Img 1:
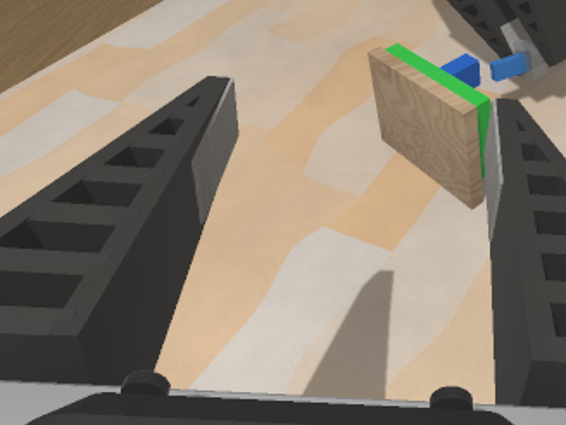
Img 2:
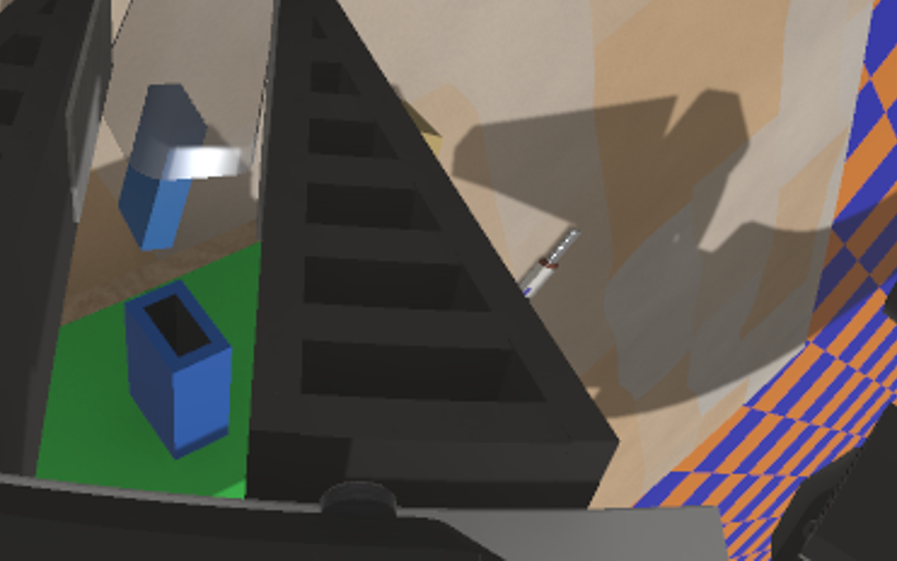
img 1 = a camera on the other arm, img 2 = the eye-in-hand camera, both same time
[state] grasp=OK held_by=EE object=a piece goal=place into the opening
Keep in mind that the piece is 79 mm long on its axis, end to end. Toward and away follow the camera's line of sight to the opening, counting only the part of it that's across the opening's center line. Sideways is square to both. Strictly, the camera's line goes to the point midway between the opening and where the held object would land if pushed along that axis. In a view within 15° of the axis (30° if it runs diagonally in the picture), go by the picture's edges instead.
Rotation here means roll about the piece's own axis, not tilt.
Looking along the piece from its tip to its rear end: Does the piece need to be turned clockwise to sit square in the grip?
No
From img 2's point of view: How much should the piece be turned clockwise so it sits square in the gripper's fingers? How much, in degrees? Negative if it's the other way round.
28
